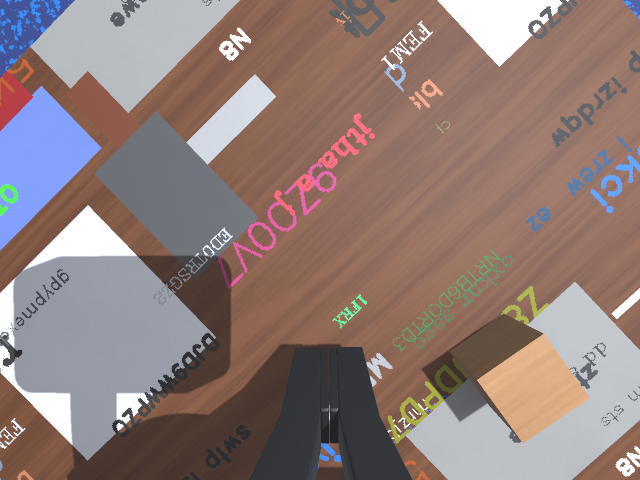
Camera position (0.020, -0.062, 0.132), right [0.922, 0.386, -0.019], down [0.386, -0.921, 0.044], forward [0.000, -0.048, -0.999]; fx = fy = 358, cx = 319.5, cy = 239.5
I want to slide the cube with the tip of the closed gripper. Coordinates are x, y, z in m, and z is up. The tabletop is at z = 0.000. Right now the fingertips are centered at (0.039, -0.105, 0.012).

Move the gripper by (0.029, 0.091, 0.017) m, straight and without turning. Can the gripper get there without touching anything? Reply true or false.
true

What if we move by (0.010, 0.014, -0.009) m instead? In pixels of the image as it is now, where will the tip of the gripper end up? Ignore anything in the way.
(368, 329)

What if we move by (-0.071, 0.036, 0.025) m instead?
(133, 173)

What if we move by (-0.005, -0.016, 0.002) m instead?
(297, 403)
